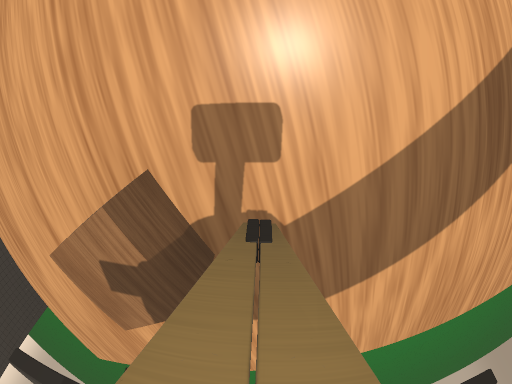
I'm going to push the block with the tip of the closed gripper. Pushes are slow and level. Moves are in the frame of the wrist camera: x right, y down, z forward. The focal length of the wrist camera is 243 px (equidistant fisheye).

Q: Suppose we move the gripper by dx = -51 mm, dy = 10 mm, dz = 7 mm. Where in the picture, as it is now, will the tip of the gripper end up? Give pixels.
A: (165, 244)

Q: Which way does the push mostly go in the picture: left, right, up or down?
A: left

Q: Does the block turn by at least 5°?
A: No

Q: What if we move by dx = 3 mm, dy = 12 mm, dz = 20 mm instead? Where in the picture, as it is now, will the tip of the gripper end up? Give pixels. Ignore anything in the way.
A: (264, 244)

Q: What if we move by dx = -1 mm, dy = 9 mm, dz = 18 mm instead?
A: (257, 240)

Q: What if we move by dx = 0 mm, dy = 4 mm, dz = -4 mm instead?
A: (259, 239)

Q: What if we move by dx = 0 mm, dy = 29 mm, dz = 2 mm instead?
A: (259, 283)

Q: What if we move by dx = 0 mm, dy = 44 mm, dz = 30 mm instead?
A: (258, 288)

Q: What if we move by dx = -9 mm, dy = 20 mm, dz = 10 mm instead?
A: (242, 262)
